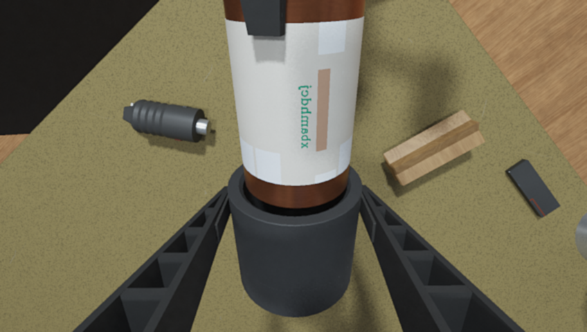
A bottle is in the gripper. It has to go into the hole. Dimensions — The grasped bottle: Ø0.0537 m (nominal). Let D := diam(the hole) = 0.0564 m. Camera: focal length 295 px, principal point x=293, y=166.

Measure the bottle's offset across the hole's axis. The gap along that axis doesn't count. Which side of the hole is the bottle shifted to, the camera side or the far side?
The camera side, 3 mm.

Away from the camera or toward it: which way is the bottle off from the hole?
toward

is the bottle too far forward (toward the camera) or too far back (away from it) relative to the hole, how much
too far forward, 3 mm

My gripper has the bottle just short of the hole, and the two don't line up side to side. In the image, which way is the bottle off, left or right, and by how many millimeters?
Right, 1 mm
